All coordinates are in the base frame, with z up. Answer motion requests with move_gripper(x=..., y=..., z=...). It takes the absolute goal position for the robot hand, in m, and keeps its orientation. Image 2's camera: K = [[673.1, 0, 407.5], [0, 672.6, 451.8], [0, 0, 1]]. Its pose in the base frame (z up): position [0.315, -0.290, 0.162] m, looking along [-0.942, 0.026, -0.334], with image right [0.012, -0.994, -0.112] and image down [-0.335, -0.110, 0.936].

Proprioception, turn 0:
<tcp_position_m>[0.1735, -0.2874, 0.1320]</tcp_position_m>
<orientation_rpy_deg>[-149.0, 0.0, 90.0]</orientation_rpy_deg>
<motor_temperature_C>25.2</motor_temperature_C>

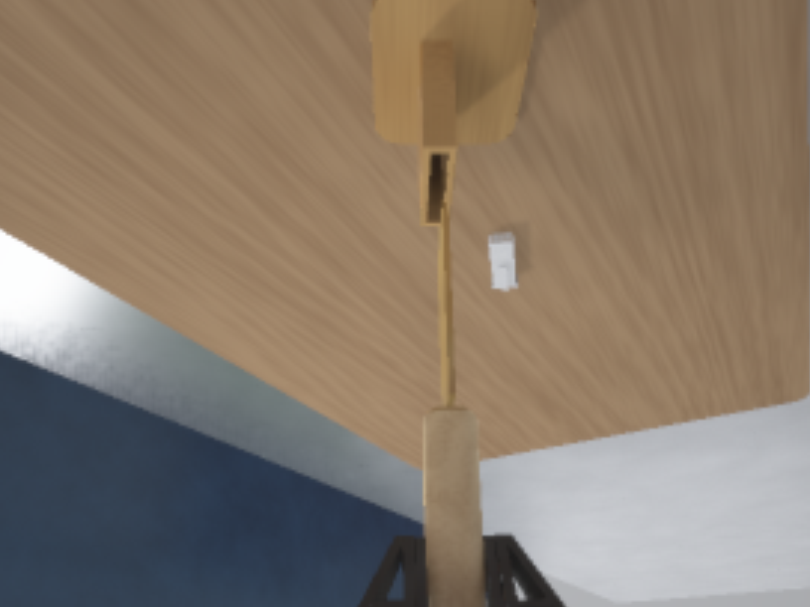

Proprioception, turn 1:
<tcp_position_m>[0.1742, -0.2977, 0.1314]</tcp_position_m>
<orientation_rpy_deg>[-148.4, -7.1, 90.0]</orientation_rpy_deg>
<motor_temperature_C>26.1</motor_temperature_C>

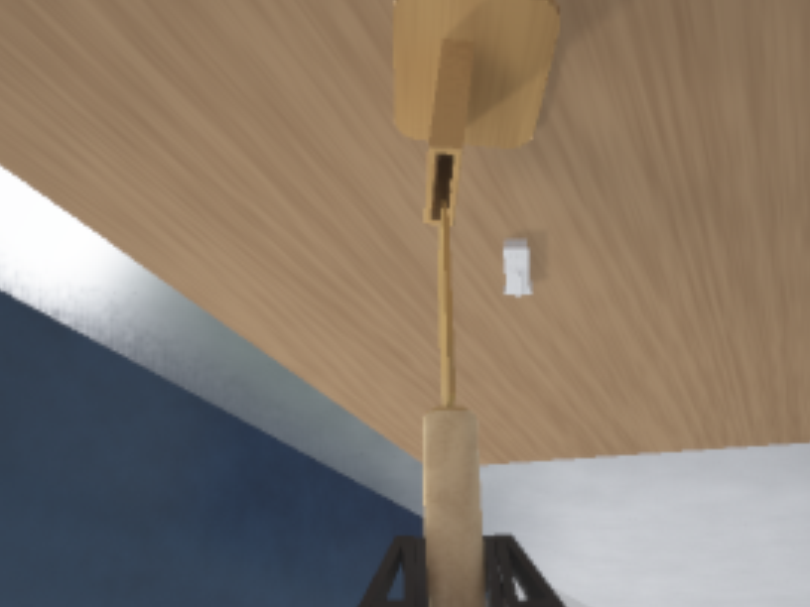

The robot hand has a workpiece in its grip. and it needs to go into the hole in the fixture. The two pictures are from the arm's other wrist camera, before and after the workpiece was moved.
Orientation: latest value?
[-148.4, -7.1, 90.0]

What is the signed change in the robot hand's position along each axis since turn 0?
[0.0007, -0.0103, -0.0006]

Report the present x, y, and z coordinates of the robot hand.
[0.1742, -0.2977, 0.1314]
